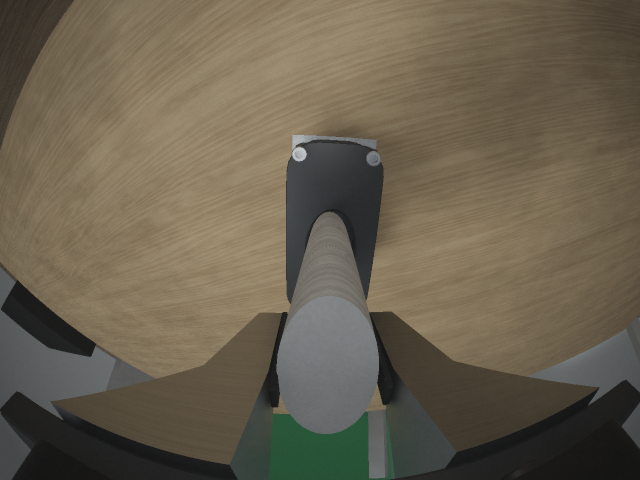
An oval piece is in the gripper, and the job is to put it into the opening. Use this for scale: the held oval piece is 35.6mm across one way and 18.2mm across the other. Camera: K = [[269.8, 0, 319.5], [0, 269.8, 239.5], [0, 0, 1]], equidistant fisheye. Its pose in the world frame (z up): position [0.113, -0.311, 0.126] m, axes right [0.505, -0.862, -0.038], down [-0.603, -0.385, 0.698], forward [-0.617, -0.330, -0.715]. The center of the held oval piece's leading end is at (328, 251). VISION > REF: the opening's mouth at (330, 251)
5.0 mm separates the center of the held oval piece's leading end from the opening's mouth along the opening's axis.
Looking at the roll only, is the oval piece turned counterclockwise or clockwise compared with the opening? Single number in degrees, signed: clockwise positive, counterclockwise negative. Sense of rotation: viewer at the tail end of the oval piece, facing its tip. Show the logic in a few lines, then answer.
Across its tip, its midline runs from (308, 250) to (349, 251)
Matched to the opening, that would run from (308, 250) to (349, 252)
So it's rolled about 2° counterclockwise
=> -2
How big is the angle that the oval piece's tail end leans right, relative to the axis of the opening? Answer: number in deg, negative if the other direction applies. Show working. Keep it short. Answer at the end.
Tip at (328, 251)
50 mm back along its center line: (328, 307)
If it were straight, that would be at (329, 327)
The difference has a component of 0.9 px left
At about 3.63 px/mm, that's 0.9 / 3.63 = 0.2 mm
Its tail end leans asin(0.2 / 50) = 0° that way
=> 0
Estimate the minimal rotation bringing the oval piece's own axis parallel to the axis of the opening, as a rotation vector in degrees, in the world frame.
[5, -7, 0]
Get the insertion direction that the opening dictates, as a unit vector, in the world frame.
[-0.32, -0.17, -0.93]
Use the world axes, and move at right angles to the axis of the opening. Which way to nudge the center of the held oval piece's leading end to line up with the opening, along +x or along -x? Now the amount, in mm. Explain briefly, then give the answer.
Move right ≈ 0.8 mm, along [0.54, -0.84, -0.03]
Move farther from the camera ≈ 2.7 mm, along [-0.78, -0.51, 0.36]
x: 0.8 × 0.54 + 2.7 × -0.78 = -1.7 mm
=> 1.7 mm -x
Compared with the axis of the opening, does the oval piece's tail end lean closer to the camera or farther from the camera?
closer
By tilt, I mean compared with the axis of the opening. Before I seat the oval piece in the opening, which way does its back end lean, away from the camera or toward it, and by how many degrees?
Toward the camera, by 8 degrees.
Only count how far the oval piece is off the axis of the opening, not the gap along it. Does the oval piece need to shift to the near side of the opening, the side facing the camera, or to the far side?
far
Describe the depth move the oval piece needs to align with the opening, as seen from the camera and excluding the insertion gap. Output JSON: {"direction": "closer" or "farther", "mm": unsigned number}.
{"direction": "farther", "mm": 2.7}
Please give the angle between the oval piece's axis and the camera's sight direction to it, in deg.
18
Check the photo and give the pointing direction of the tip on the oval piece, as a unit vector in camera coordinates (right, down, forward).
[0.03, -0.26, 0.97]
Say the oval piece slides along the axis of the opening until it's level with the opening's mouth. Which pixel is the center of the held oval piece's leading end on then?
(328, 246)
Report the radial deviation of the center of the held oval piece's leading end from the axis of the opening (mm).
2.8
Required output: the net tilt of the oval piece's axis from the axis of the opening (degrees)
8
